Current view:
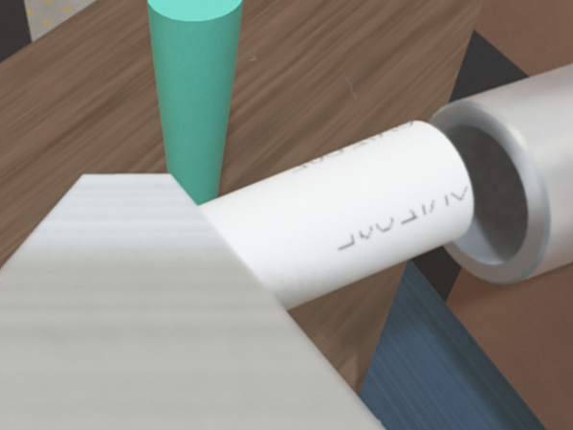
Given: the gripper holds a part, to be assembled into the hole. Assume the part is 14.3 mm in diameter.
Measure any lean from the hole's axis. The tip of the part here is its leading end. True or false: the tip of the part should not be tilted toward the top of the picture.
True
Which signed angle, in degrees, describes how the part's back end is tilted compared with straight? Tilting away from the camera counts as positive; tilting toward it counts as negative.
+3.2°
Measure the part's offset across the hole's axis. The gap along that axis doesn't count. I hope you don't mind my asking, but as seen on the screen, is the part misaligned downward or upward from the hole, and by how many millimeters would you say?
Upward, 3.1 mm
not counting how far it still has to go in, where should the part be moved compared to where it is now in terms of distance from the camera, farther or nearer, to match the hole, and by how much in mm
nearer, 2.2 mm
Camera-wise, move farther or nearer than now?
Nearer
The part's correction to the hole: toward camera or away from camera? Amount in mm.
Toward camera, 2.2 mm.
